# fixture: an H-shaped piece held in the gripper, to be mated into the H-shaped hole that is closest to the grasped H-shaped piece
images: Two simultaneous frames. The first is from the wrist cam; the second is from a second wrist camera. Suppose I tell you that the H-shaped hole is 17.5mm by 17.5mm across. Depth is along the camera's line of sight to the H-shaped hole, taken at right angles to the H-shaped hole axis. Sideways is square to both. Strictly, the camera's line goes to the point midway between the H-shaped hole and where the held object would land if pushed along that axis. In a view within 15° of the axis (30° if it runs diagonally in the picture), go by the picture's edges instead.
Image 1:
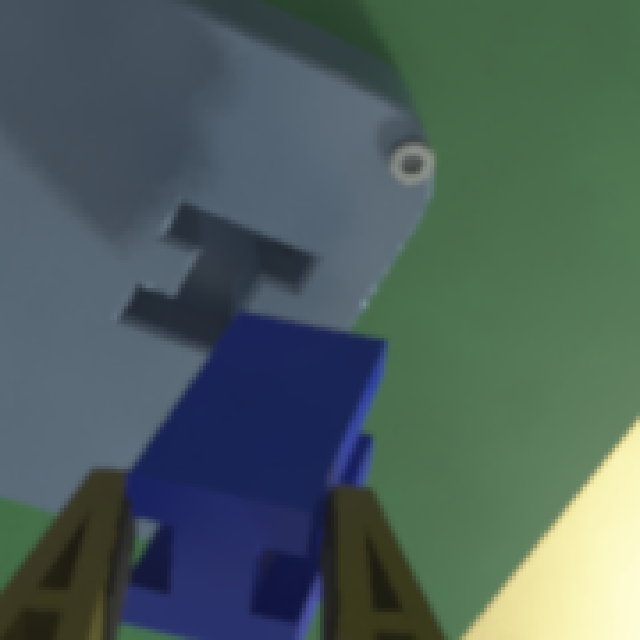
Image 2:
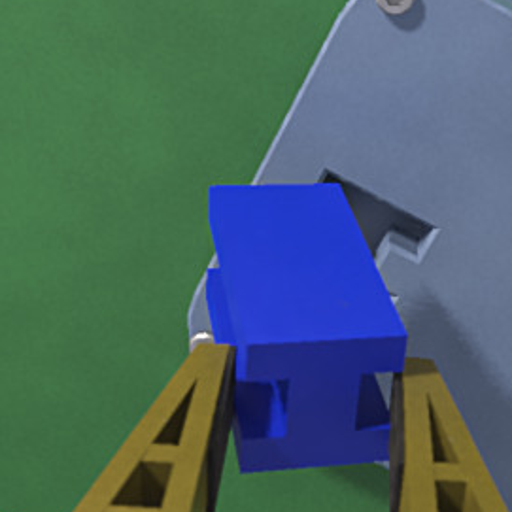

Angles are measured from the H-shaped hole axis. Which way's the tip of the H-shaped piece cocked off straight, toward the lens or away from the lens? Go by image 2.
Toward
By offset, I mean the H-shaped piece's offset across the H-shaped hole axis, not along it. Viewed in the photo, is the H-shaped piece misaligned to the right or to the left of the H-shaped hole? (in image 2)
Left
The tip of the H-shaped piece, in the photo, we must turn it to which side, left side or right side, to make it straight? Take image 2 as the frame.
right
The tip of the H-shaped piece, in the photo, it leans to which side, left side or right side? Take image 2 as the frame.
left
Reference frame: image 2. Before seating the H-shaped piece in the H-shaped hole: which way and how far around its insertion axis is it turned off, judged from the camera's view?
counterclockwise 23°
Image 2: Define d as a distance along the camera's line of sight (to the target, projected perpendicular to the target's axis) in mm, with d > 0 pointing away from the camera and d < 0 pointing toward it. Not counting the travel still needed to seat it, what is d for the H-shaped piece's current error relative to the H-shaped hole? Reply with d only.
-2.7
